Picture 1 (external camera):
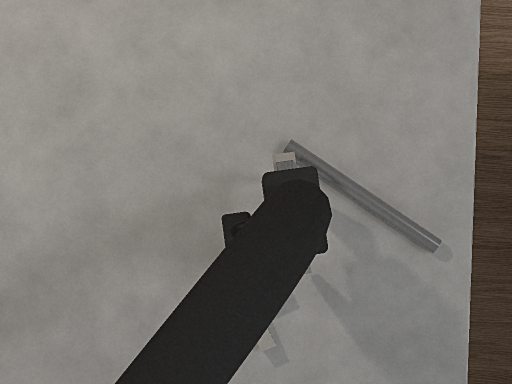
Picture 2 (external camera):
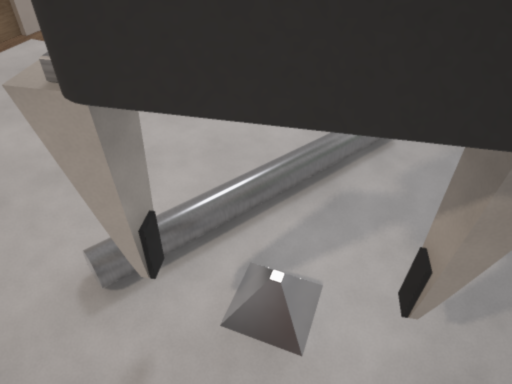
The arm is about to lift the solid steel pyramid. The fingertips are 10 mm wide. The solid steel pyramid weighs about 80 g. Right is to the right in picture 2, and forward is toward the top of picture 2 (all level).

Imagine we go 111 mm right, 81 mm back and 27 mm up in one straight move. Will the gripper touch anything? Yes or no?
No
